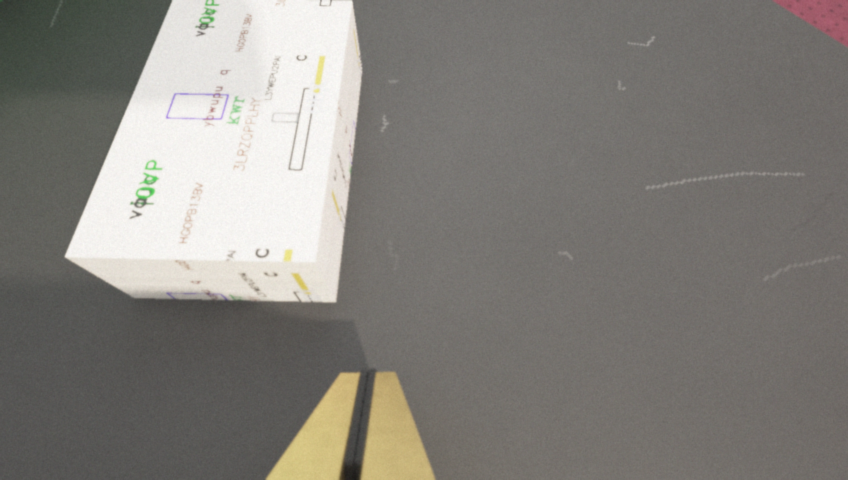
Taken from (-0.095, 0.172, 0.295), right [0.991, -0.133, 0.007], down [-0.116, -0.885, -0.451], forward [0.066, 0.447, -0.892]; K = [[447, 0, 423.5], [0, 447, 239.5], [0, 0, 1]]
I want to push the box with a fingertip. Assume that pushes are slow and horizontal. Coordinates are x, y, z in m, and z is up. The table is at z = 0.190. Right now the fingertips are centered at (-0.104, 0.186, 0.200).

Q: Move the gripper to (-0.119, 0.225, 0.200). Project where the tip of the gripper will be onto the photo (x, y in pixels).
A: (292, 235)

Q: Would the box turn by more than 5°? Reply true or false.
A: false

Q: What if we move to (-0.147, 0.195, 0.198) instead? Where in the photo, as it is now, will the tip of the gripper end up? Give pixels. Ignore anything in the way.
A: (160, 380)
